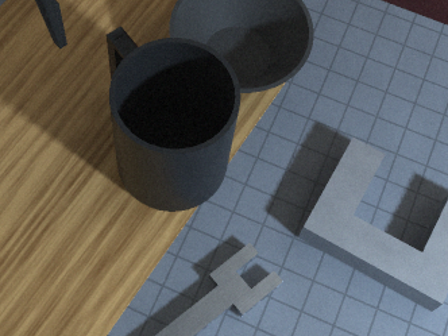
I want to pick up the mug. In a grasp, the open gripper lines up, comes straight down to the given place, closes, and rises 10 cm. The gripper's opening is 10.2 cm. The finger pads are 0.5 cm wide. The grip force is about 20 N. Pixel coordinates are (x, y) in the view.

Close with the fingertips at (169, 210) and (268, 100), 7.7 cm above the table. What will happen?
A finger catches its edge, and pushes it aside.
